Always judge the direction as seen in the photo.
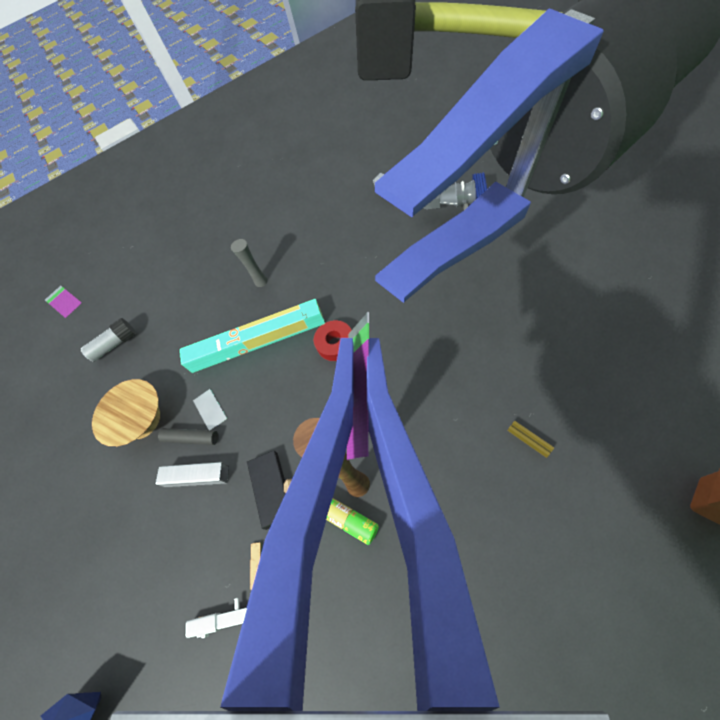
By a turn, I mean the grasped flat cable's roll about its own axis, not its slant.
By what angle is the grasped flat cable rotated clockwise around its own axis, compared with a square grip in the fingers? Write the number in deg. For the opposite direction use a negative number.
18
